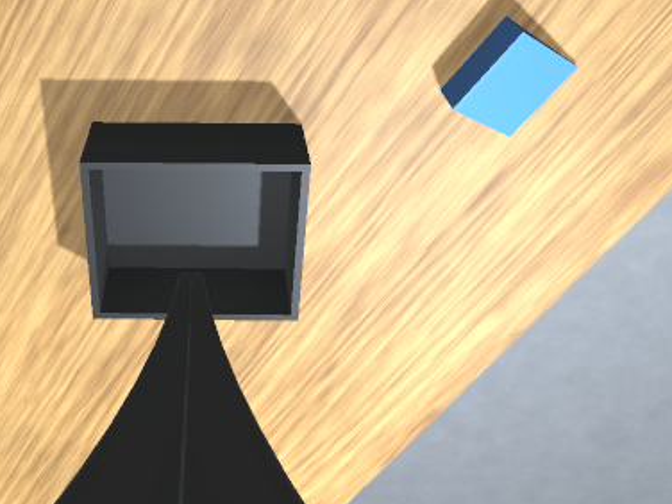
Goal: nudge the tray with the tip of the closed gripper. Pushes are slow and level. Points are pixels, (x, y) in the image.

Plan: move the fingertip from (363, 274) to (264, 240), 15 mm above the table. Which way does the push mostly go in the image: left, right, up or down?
left

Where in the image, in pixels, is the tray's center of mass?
(196, 216)

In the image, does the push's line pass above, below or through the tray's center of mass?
Through it

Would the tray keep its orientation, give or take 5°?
Yes.
